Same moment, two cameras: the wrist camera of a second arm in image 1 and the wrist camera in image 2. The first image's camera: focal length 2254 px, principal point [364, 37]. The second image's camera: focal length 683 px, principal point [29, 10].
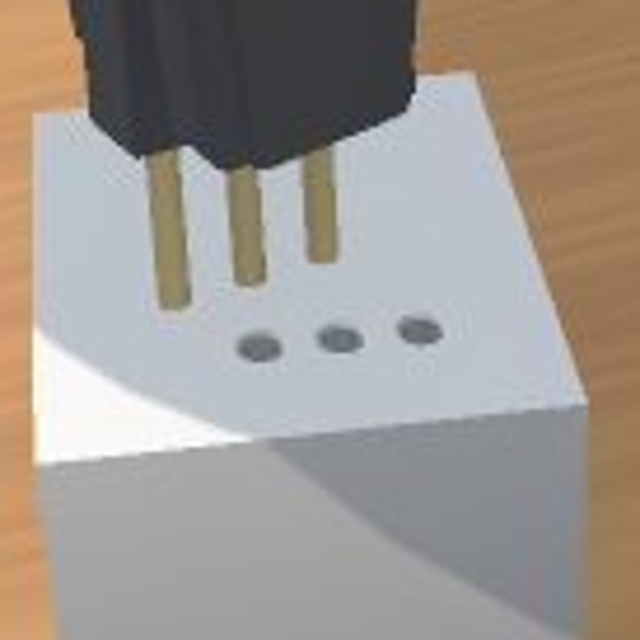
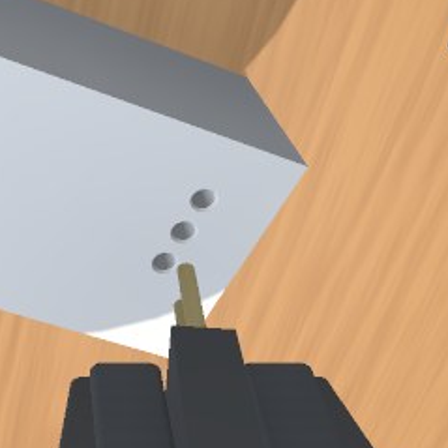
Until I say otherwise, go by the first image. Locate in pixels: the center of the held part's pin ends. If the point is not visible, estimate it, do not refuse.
[250, 279]
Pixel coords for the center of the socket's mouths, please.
[342, 337]
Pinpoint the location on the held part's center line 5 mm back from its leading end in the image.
[244, 205]
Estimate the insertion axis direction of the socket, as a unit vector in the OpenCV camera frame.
[0.03, 0.87, 0.49]
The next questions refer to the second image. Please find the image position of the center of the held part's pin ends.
[182, 305]
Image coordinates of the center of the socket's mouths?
[184, 232]
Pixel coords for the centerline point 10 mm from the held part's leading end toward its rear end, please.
[194, 378]
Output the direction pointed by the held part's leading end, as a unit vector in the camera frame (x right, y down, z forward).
[0.09, -0.34, 0.94]
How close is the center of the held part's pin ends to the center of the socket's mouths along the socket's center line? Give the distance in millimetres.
5.9 mm
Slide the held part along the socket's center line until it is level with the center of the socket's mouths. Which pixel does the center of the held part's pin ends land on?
[171, 268]
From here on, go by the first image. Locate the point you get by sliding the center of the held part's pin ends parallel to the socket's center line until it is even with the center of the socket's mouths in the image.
[255, 357]
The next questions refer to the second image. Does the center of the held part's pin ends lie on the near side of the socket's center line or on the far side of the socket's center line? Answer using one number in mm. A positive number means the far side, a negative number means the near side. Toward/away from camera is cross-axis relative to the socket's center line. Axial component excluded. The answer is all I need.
4.9
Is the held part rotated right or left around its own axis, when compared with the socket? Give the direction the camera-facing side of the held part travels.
Left
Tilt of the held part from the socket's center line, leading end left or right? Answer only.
Right
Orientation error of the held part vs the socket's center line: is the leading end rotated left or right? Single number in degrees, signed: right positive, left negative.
6
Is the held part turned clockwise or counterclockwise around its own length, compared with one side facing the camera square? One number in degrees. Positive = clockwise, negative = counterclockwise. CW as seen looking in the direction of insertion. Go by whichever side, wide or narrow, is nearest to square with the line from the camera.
12
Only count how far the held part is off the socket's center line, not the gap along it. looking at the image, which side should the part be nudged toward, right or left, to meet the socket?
right
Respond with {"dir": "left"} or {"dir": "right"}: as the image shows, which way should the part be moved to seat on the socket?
{"dir": "right"}
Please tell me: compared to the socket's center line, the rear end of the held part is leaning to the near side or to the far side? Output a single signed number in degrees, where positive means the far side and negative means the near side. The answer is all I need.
-5
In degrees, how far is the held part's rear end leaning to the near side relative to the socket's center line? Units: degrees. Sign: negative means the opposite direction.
5
